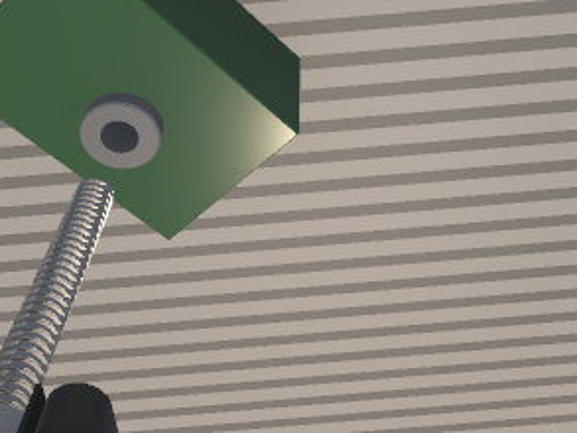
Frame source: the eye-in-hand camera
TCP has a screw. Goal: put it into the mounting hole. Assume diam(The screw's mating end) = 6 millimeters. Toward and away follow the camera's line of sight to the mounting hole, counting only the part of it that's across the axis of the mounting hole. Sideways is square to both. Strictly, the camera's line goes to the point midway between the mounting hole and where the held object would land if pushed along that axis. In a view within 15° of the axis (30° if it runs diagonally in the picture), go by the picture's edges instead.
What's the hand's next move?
It's lined up and straight, so guide it straight in.

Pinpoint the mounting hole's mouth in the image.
(119, 137)

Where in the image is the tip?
(96, 192)

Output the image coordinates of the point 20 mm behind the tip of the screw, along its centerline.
(53, 292)

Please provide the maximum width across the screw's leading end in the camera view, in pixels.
38

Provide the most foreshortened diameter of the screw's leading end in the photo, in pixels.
29

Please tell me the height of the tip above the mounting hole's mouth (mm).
15

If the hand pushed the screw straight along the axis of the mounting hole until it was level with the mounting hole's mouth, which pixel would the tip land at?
(119, 137)

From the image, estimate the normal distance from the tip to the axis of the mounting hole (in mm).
0
